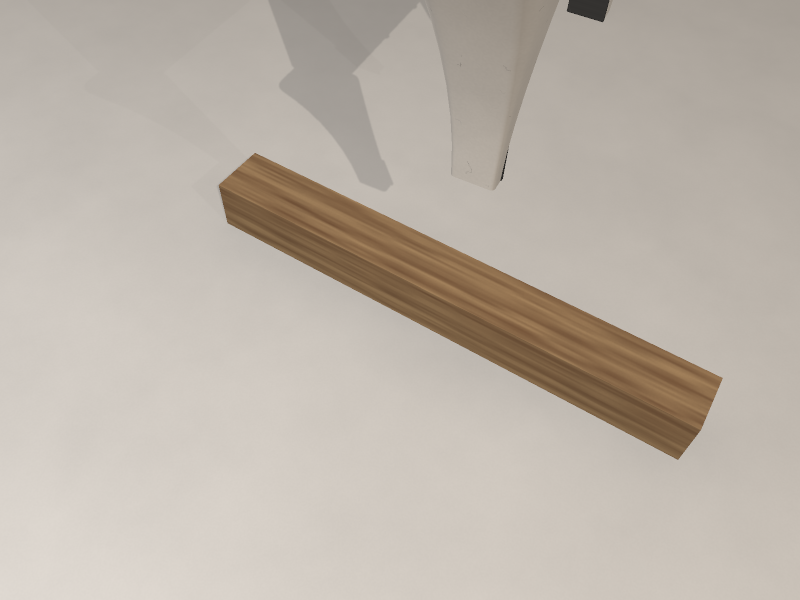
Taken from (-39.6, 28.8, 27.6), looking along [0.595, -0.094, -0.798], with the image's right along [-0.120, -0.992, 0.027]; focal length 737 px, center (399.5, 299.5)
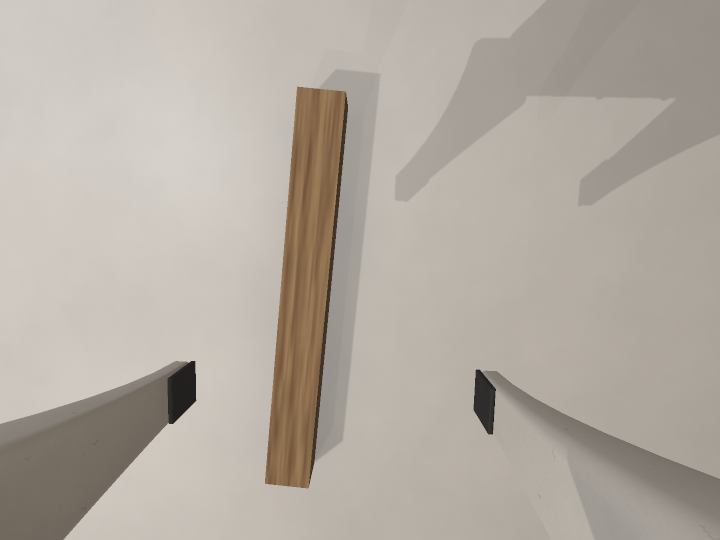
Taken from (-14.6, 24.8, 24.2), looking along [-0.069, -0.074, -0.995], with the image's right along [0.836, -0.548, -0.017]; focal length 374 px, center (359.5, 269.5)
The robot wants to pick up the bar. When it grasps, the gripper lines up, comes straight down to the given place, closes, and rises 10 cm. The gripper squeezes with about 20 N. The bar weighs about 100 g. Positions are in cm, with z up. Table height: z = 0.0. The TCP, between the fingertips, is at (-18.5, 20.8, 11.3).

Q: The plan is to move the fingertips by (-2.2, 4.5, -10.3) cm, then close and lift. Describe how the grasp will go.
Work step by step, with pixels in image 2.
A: Open fingertips: (200, 276) and (358, 280)
Their height above the table: 1.0 cm
Way in: clear.
The fingers overlap it by 1.6 cm from their tips.
Width at the pads: 2.7 cm
Once gripped, the pads press on it head-on.
Weight: about 100 g
Center of mass: (306, 294), 0.9 cm horizontally from the middle of where it's gripped
The pads can hold that.
Answer: It's held firmly, and lifts cleanly.

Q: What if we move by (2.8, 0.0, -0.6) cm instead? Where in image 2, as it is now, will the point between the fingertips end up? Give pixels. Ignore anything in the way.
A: (397, 339)

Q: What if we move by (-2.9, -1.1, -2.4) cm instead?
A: (298, 418)

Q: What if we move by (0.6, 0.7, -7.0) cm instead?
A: (347, 316)

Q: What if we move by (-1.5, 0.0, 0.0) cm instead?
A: (300, 406)

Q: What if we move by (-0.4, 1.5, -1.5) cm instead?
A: (307, 344)

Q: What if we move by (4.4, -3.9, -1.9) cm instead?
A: (480, 387)

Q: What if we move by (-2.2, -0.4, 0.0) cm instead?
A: (290, 426)
